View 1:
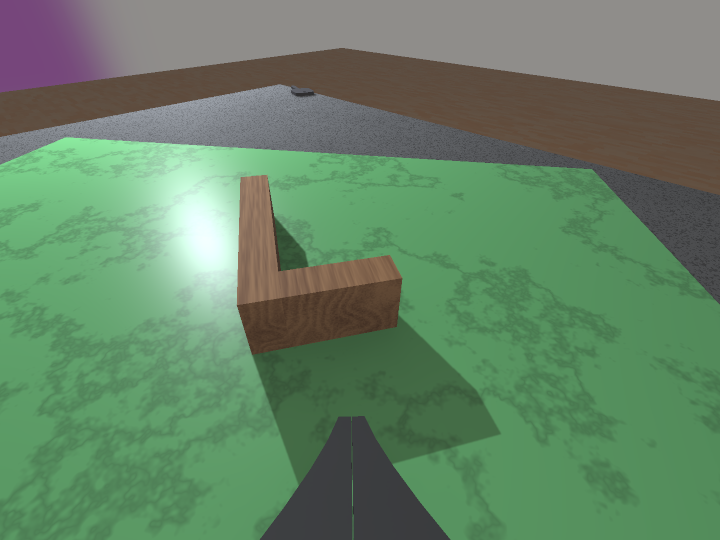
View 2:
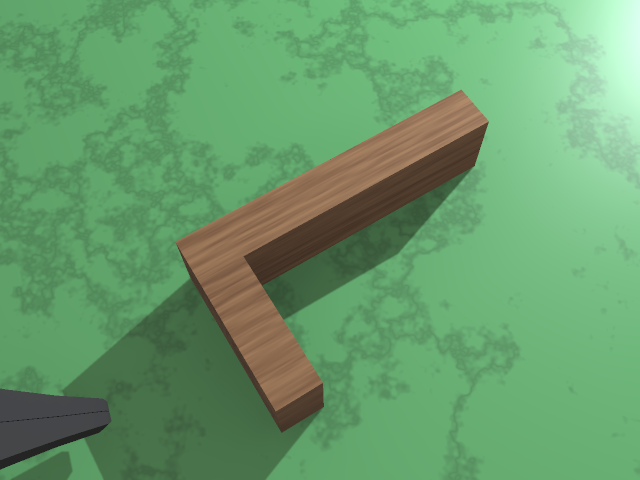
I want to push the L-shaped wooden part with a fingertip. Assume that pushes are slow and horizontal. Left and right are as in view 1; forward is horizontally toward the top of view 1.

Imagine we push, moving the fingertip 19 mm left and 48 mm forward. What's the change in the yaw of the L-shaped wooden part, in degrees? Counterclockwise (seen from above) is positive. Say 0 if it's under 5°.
0

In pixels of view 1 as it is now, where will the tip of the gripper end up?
[307, 310]
